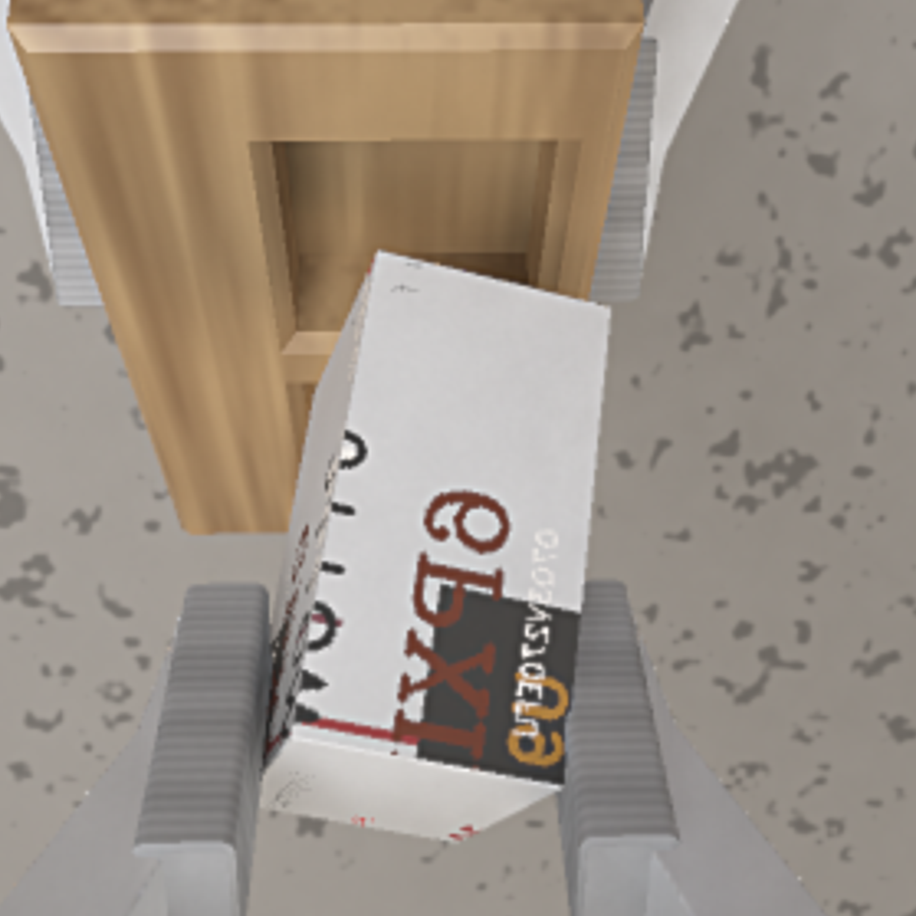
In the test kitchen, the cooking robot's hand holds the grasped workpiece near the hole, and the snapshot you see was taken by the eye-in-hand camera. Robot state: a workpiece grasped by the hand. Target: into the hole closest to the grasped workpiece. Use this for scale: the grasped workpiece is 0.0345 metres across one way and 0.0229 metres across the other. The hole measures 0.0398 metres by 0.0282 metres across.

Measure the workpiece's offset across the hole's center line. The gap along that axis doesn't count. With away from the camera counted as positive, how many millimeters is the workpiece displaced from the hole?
-2.0 mm
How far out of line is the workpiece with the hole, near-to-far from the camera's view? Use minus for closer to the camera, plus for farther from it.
-2.0 mm
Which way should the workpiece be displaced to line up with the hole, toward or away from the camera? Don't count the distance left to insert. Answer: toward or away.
away
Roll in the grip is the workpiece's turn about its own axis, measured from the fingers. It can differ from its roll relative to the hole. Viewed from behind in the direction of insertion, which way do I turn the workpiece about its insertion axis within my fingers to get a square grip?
Anticlockwise
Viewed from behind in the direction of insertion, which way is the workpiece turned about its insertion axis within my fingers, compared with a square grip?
Clockwise
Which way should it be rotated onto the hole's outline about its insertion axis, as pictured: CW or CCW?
CCW
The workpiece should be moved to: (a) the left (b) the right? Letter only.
a
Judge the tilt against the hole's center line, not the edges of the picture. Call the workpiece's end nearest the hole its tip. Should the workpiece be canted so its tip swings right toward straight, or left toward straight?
Left
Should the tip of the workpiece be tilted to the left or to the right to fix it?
The tip should be tilted to the left.
